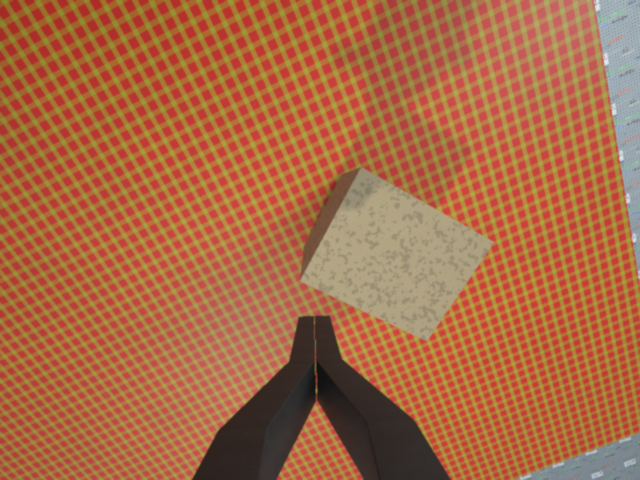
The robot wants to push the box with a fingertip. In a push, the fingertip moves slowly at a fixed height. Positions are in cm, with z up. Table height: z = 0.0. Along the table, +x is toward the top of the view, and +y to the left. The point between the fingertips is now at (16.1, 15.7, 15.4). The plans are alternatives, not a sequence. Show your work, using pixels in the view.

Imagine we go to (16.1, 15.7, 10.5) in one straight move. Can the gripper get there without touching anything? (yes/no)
Path of the gripper's tip: (314, 334) to (313, 283)
Height above the table: 15.4 cm to 10.5 cm
Nothing is in the way.
Answer: yes

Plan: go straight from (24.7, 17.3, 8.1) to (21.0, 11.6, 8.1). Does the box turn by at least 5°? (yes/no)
Center of mass: (377, 245)
Path: (284, 132) to (376, 195)
Looking along the push, its line passes 2.8 cm left of the center of mass.
Pushing on the left turns it clockwise.
Answer: yes
